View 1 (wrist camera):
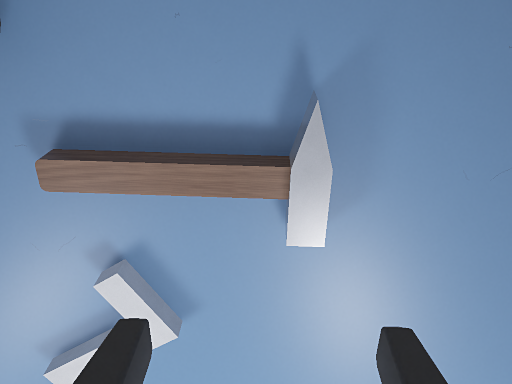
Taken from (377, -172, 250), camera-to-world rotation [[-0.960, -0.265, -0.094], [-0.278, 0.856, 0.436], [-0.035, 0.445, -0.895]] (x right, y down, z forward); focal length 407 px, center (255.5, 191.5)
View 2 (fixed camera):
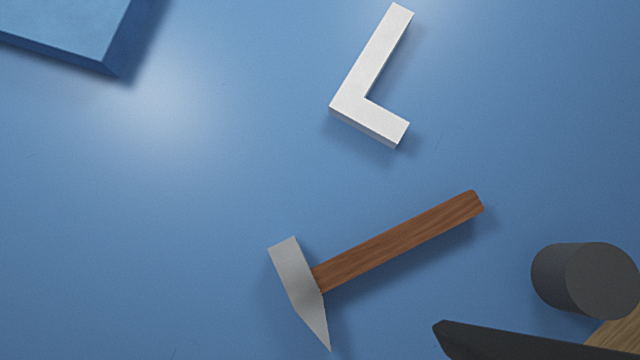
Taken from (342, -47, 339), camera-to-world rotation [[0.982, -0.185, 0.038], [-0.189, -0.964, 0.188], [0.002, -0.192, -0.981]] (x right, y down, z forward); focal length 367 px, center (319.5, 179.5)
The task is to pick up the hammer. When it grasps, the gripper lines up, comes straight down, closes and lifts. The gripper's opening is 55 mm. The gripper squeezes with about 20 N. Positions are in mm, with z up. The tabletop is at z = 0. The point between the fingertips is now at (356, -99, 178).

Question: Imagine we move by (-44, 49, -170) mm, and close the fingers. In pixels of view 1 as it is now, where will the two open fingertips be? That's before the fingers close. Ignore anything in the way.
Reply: (268, 210) and (349, 212)

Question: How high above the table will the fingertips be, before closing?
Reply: 8 mm

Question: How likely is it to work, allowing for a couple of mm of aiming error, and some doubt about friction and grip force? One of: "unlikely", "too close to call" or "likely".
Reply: likely
